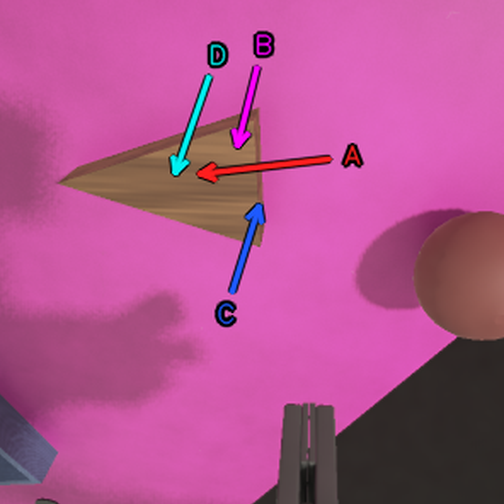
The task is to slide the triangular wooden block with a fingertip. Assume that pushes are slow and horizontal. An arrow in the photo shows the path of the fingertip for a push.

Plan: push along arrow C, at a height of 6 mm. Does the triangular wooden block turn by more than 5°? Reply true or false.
true
